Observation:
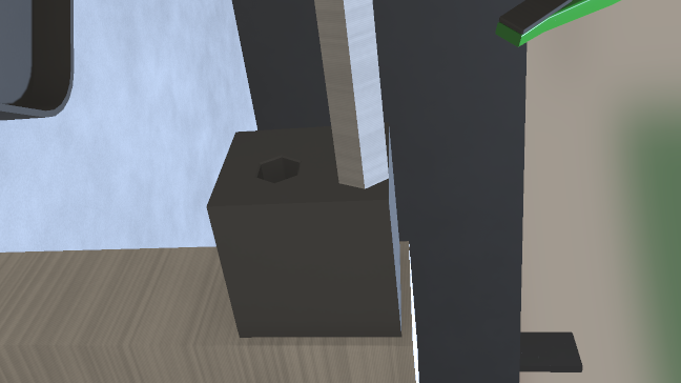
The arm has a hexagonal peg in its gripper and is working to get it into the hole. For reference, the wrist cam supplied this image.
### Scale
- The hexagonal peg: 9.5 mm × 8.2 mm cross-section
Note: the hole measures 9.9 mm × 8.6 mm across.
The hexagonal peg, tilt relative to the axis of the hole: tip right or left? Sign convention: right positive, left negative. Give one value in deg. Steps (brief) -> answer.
Tip at (362, 172)
20 mm back along its center line: (350, 64)
If it were straight, that would be at (350, 64)
The difference has a component of 0.0 px left
At about 6.5 px/mm, that's 0.0 / 6.5 = 0.0 mm
Its back end leans asin(0.0 / 20) = 0° that way
Answer: 0
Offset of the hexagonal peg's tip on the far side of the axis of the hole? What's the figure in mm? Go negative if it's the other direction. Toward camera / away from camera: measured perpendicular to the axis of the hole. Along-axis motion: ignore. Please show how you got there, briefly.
Tip at (362, 172), hole at (278, 168)
Gap along the axis ≈ 13.6 mm
Pushed straight in, it lands at (370, 236)
Its miss has a component of 79.6 px towards the camera
Scale that way ≈ 3.04 px/mm
Offset = 79.6 / 3.04 = 26.2 mm
Answer: -26.2
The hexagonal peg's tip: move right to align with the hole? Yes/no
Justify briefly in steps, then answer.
Tip at (362, 172), hole at (278, 168)
Gap along the axis ≈ 13.6 mm
Pushed straight in, it lands at (370, 236)
Its miss has a component of 80.0 px right
Scale that way ≈ 5.12 px/mm
Offset = 80.0 / 5.12 = 15.6 mm
Answer: no
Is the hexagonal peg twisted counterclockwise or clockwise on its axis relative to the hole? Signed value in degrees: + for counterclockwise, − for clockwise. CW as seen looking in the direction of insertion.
6
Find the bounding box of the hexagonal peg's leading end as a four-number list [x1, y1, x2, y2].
[338, 157, 388, 188]
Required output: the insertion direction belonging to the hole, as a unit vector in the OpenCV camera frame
[0.15, 0.88, 0.46]
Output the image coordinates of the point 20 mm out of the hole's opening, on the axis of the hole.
(262, 85)
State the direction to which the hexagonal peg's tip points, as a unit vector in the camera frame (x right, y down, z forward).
[0.15, 0.88, 0.46]
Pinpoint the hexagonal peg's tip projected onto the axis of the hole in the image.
(268, 113)
